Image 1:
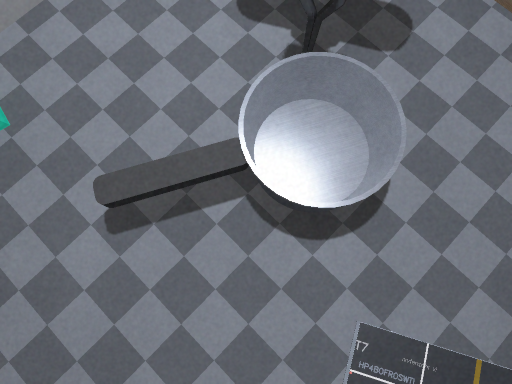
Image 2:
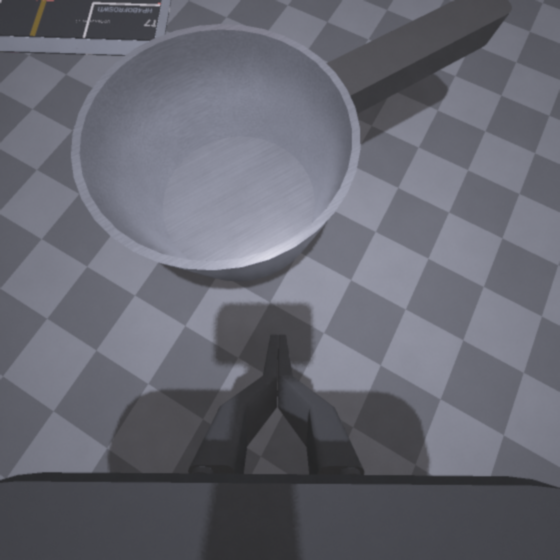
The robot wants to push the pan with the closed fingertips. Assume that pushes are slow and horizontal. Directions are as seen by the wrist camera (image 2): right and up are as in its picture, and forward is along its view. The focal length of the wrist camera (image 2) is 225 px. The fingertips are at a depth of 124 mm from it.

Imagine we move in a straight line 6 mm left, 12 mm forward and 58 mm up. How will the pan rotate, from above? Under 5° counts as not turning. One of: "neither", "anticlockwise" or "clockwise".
neither
